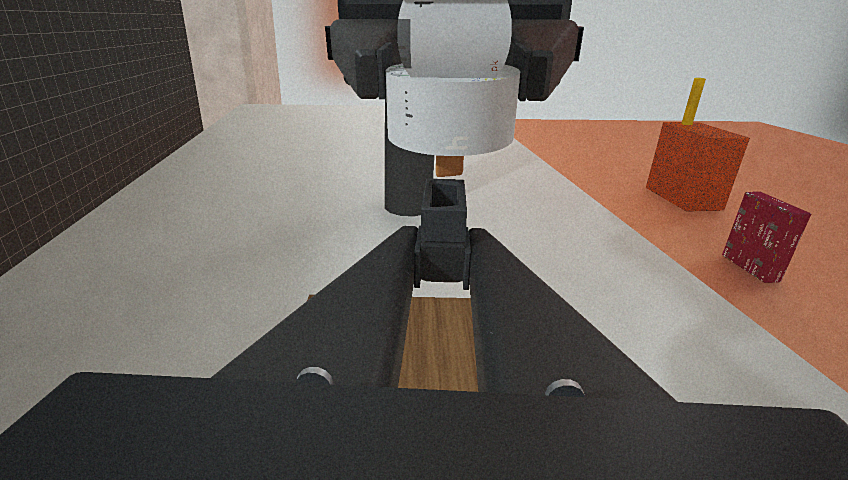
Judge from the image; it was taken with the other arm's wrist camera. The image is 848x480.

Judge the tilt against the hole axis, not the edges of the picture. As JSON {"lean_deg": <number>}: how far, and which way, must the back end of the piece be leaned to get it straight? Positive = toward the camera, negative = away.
{"lean_deg": -3.2}
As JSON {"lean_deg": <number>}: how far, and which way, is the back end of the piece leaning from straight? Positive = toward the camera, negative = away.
{"lean_deg": 3.2}
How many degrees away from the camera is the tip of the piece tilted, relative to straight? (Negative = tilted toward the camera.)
3.2°
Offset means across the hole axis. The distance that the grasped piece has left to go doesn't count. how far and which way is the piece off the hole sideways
1.1 mm right
